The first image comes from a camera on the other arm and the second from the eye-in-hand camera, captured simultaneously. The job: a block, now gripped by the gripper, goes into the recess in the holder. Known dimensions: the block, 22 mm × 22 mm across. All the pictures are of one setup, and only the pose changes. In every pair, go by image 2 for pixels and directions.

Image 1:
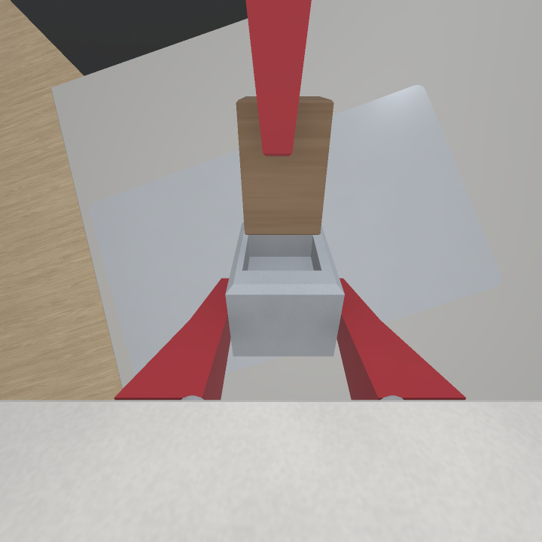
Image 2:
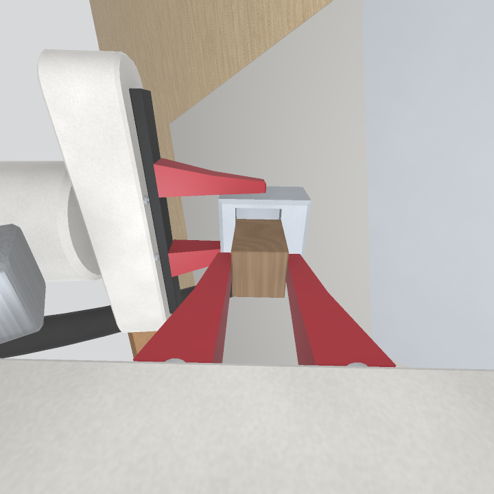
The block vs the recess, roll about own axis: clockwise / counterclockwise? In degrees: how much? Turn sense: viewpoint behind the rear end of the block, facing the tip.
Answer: 0°
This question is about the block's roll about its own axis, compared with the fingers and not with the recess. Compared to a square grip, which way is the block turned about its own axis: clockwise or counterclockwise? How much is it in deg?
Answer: 0°
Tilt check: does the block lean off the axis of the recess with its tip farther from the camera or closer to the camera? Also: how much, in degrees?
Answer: 0°
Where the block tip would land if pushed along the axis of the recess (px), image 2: (257, 229)
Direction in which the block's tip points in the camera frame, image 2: [0.02, -0.48, 0.88]

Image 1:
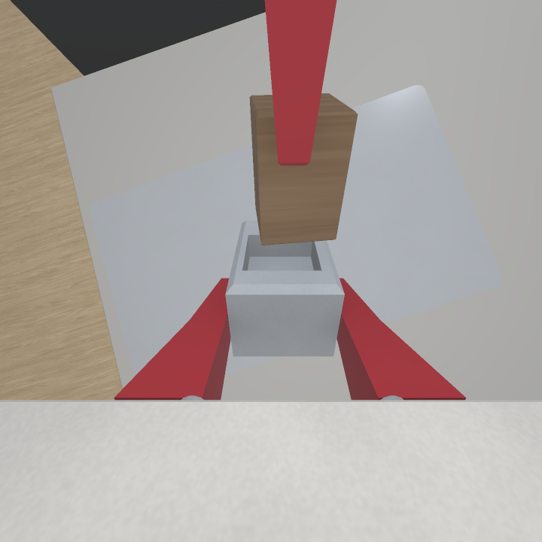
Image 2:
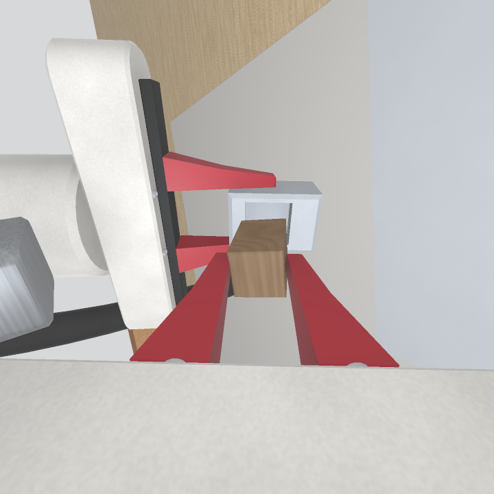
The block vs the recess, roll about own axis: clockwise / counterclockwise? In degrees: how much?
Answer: Counterclockwise, 7°
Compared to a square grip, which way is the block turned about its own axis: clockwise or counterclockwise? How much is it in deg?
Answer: Counterclockwise, 7°
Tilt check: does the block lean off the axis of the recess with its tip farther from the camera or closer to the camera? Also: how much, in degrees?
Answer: Farther, 1°
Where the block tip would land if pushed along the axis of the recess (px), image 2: (264, 230)
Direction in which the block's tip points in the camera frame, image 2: [0.15, -0.48, 0.87]

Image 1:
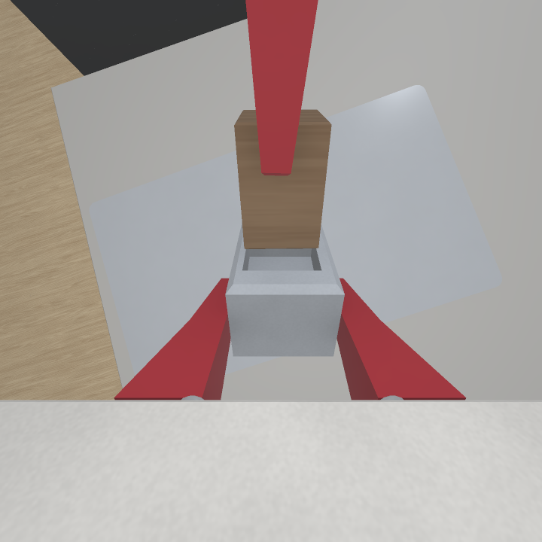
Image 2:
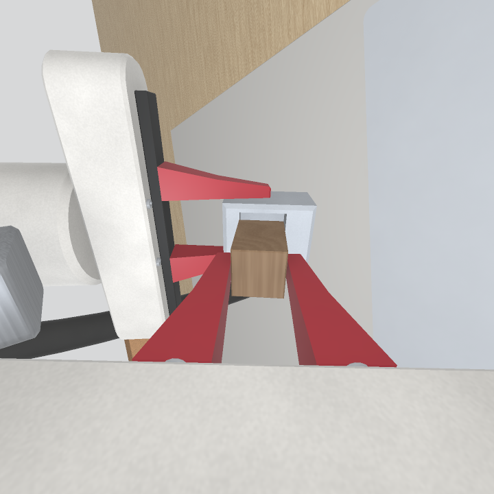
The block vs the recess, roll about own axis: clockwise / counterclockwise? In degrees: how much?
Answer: Counterclockwise, 1°
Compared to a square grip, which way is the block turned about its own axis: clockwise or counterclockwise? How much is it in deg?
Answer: 0°
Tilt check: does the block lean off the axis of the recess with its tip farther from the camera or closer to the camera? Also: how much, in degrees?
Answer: Farther, 1°
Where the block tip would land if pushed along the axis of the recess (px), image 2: (260, 234)
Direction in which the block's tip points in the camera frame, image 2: [0.06, -0.45, 0.89]

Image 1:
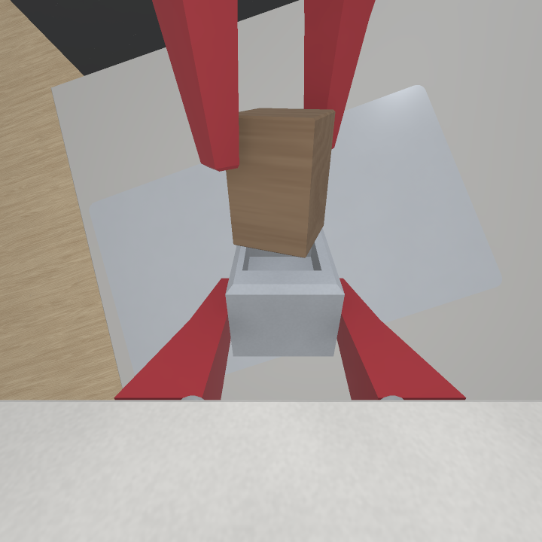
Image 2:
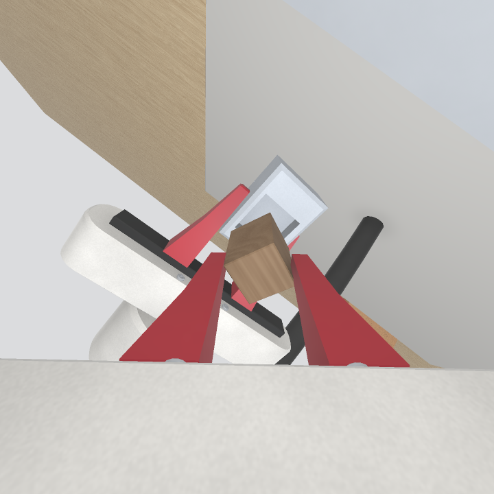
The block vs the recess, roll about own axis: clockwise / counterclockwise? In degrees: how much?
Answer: Clockwise, 21°
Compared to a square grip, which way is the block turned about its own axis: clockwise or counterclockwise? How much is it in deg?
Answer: Counterclockwise, 29°
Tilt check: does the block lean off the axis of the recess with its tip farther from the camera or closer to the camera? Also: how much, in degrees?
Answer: 0°
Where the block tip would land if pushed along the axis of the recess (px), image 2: (260, 232)
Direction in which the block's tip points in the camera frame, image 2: [0.03, -0.47, 0.88]

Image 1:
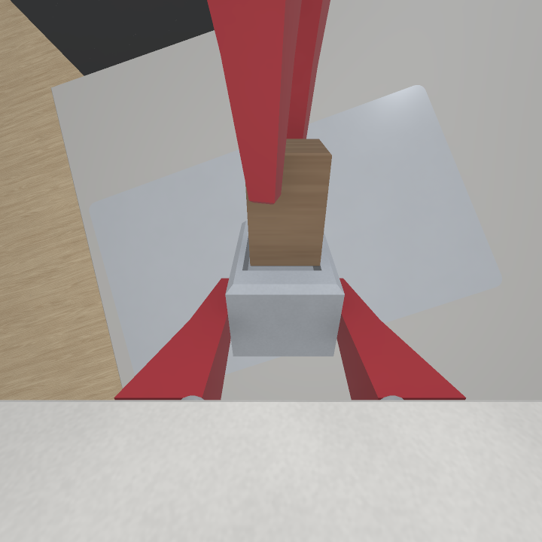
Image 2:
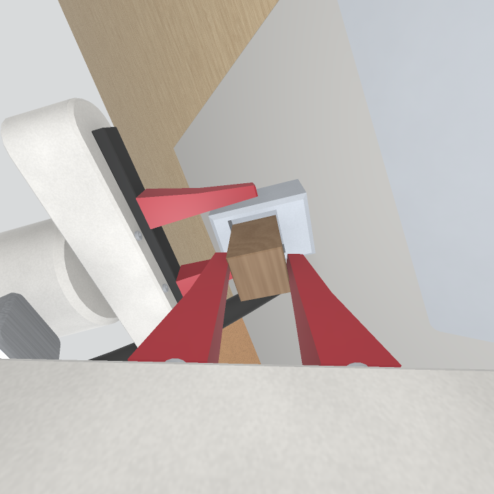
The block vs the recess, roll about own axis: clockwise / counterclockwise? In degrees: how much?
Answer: 0°
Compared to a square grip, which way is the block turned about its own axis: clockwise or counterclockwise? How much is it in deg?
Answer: Counterclockwise, 15°
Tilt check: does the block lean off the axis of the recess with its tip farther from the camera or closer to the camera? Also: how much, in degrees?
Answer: 0°
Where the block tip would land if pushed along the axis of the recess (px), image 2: (258, 238)
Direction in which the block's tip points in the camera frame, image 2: [0.02, -0.48, 0.88]
